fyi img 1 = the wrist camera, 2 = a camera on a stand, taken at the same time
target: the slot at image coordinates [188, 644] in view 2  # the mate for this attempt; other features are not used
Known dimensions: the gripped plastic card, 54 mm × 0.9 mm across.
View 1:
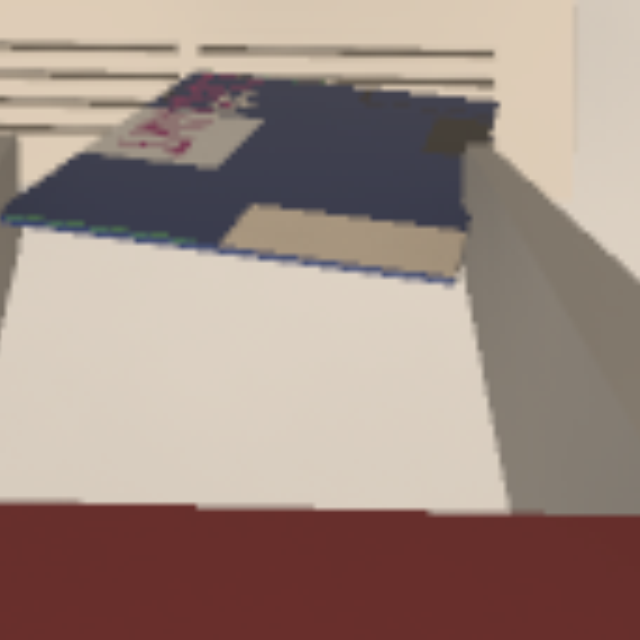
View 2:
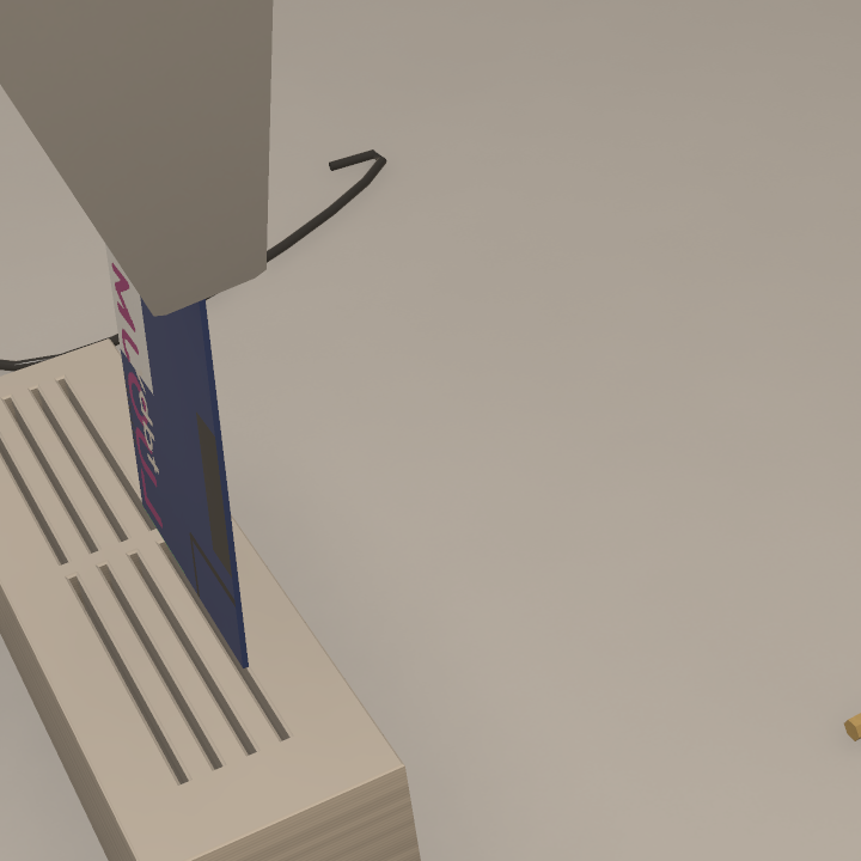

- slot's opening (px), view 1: (344, 81)
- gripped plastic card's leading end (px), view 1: (342, 87)
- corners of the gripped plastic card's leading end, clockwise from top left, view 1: (202, 71), (490, 99), (490, 105), (202, 75)
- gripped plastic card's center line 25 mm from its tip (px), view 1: (315, 121)
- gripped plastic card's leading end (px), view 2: (191, 581)
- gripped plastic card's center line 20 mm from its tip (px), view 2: (176, 468)
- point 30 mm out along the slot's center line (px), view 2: (151, 498)
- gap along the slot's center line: 12 mm
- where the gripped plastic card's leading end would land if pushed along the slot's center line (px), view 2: (205, 638)
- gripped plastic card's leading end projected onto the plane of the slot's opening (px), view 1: (345, 65)
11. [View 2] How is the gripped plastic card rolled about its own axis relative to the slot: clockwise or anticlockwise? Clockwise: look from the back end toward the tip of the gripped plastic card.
clockwise
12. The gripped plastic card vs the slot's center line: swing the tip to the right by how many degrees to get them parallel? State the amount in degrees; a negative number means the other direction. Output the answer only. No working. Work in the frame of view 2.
5
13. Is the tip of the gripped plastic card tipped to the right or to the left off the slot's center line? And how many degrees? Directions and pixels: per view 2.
5° left
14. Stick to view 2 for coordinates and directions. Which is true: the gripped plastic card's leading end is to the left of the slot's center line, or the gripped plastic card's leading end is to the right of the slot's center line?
right
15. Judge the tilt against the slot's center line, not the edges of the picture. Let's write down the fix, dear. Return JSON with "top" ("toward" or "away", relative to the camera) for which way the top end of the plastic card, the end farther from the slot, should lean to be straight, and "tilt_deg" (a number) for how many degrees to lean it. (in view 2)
{"top": "toward", "tilt_deg": 8}
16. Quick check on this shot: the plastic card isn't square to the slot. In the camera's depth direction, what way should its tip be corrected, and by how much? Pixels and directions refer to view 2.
Away from the camera, 8°
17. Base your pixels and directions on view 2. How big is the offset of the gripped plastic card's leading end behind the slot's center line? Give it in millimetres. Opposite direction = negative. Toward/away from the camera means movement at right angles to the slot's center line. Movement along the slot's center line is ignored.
0
